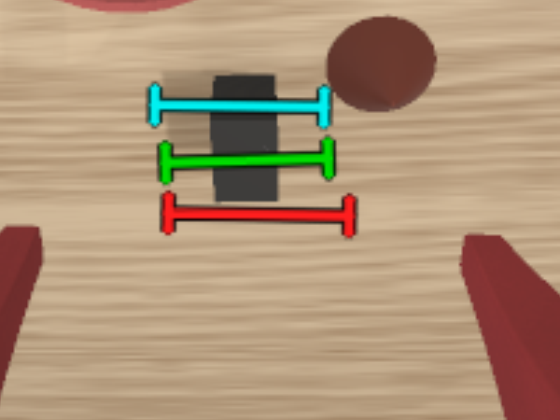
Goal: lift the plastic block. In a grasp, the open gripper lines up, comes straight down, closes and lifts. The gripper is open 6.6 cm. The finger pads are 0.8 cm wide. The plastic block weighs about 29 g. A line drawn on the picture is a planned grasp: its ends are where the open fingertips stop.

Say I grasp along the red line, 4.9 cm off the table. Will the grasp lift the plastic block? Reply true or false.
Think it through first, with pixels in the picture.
Open fingertips: (168, 212) and (349, 216)
Way in: clear.
Between the pads: nothing. They close 1.5 cm short of it.
Answer: false
